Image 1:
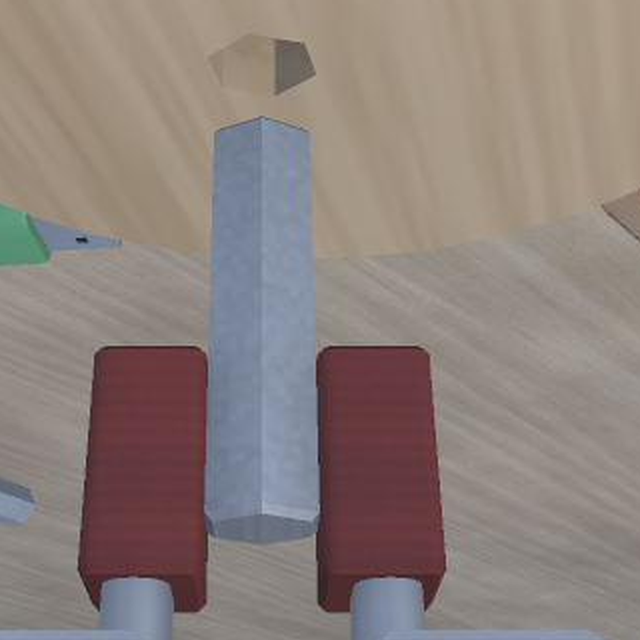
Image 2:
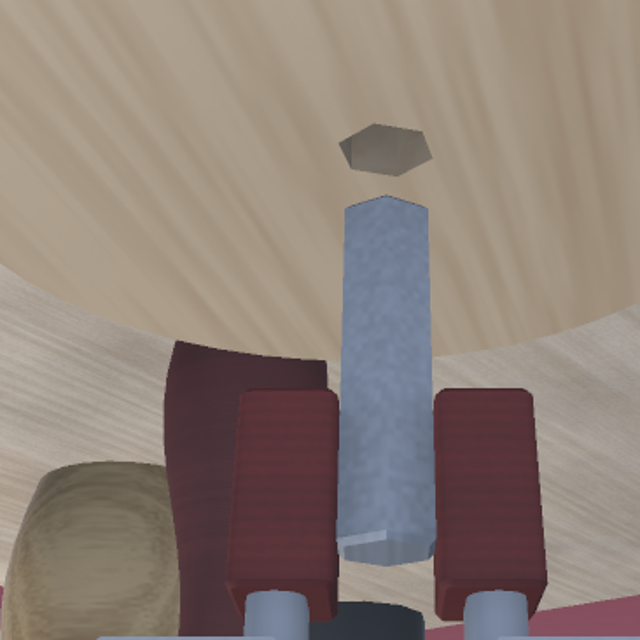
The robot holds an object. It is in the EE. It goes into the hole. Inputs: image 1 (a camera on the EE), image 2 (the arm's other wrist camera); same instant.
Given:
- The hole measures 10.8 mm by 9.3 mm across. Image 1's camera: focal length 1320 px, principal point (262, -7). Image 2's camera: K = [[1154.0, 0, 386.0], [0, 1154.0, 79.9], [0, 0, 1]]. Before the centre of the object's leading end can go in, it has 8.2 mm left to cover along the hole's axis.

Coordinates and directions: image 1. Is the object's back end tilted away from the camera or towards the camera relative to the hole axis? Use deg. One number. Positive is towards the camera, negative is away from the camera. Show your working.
If it were straight, the object would be seen about 59° from end-on
It's seen about 59° from end-on
Its back end leans 59 - 59 = 0°
Final answer: 0
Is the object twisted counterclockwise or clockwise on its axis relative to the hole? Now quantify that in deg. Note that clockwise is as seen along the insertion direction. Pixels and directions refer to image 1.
clockwise, 14°
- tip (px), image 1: (262, 141)
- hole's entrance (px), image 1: (262, 65)
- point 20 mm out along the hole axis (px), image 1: (262, 259)
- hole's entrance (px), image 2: (386, 150)
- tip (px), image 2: (386, 216)
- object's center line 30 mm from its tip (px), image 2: (386, 507)
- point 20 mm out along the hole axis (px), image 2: (385, 319)
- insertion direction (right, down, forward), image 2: [0.00, -0.80, 0.61]
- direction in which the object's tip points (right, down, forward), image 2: [0.00, -0.80, 0.61]
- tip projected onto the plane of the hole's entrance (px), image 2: (386, 150)
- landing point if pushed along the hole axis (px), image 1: (262, 66)
